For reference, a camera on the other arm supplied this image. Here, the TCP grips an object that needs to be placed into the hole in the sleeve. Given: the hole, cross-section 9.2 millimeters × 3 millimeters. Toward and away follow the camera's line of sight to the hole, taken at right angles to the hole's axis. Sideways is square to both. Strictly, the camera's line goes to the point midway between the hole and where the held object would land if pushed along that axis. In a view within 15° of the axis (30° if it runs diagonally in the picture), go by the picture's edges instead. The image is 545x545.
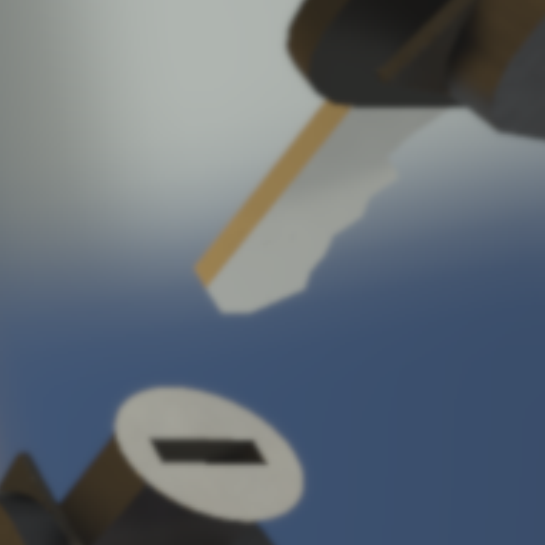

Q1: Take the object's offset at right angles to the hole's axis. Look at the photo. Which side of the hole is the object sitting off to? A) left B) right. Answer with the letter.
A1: A

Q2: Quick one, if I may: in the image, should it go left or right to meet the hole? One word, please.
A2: right

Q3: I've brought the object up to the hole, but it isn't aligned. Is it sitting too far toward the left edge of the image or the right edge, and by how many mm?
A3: The left edge, 6.3 mm

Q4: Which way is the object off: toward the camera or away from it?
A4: Away from the camera, 13.6 mm.

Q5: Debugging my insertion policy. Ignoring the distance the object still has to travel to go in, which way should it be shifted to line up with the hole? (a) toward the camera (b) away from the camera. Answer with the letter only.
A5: a
